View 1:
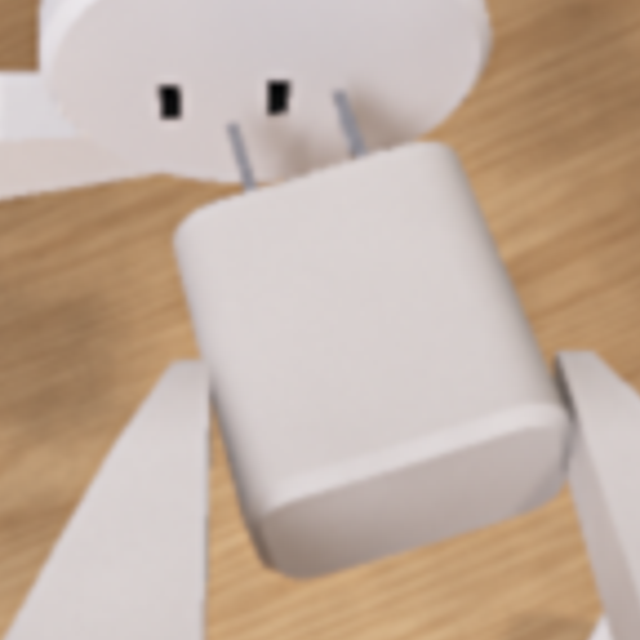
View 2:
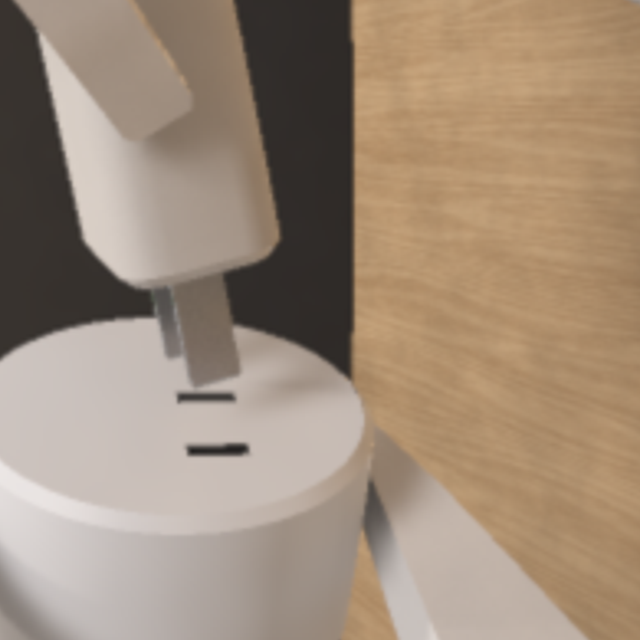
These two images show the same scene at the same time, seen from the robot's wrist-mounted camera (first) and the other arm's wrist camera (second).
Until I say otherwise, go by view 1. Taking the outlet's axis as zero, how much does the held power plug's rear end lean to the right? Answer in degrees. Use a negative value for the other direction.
10
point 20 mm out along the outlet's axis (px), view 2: (220, 273)
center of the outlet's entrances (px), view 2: (211, 422)
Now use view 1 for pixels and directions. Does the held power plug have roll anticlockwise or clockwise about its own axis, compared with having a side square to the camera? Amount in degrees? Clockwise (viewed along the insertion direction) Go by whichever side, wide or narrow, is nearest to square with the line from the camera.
clockwise, 2°
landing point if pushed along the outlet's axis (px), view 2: (200, 393)
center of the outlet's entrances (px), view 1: (224, 100)
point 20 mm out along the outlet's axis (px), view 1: (232, 251)
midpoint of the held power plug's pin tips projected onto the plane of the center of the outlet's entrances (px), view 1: (286, 94)
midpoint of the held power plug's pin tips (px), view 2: (202, 367)
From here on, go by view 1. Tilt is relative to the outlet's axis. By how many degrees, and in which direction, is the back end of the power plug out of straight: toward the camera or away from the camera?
12°, toward the camera
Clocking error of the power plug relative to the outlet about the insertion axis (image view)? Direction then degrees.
CCW 10 deg
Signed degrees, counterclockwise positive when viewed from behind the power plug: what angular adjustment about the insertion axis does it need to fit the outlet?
-10
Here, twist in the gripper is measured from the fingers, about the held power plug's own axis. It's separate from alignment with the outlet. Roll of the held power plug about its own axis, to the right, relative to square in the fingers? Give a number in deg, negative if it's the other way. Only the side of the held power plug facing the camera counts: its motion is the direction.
-11
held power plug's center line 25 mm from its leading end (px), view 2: (163, 176)
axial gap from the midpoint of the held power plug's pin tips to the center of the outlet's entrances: 3.9 mm
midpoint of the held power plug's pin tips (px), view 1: (288, 122)
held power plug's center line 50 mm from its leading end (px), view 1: (408, 481)
